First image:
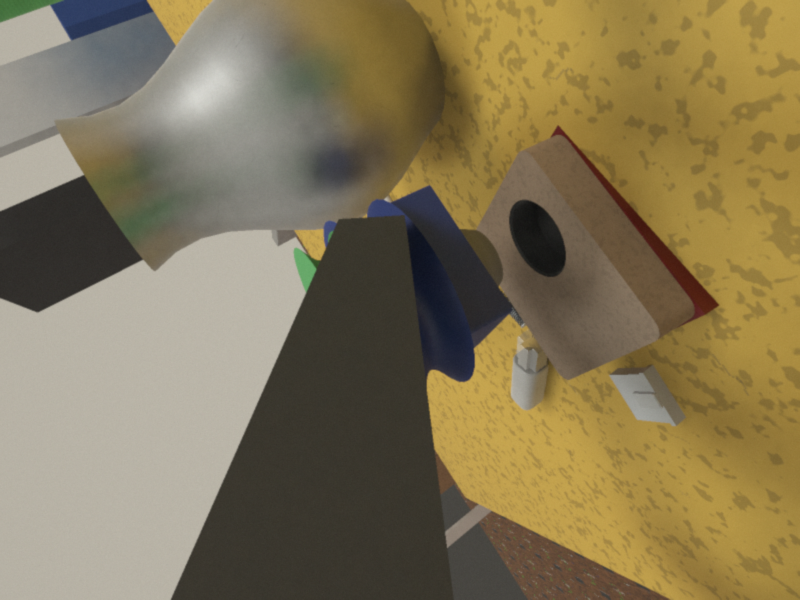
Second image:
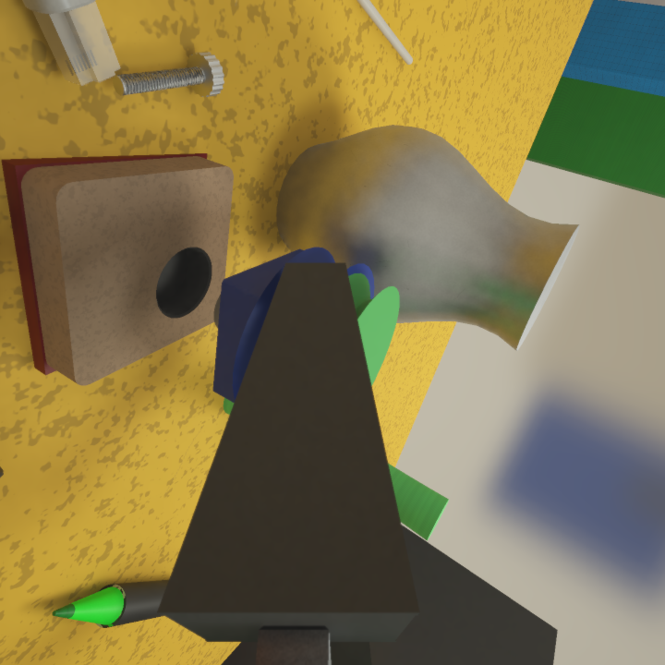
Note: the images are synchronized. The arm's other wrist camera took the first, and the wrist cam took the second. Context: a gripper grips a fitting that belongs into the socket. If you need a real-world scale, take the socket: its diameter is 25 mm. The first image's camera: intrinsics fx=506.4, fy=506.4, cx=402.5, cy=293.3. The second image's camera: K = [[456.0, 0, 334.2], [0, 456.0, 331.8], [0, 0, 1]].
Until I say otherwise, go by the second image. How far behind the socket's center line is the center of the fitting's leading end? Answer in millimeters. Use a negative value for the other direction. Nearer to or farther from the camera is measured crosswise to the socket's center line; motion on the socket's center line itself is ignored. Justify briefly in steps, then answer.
The second image: tip at (232, 304), socket at (185, 283)
The first image: tip at (483, 257), socket at (535, 239)
Let g be the gap along the axis, d the offset away from the second image's camera, and s the offset downward in the second image
s ≈ -0.2 mm
In the second image it looks 16.5 mm out along the axis: 0.79 g + 0.62 d = 16.5
In the first image it looks -2.2 mm across the axis (down is positive): -0.93 d + 0.36 s = -2.2
Solving: g = 19.1 mm, d = 2.3 mm
=> +2.3
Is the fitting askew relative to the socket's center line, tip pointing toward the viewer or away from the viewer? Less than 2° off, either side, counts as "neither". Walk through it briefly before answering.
If it were straight, the fitting would be seen about 58° from end-on
It's seen about 58° from end-on
Its rear end leans 58 - 58 = 0°
=> neither
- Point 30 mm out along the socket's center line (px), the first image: (457, 280)
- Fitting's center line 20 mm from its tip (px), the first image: (428, 286)
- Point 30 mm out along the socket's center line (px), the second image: (254, 316)
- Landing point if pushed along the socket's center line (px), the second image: (189, 284)
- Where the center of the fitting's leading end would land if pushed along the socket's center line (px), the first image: (533, 232)
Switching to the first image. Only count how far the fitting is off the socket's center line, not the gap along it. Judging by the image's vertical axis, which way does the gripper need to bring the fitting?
Down
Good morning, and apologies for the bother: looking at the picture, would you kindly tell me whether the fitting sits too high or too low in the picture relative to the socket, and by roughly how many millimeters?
Too high, by 2.2 mm
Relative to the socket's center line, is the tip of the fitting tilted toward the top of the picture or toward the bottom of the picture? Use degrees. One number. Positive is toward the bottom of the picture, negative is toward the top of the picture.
0
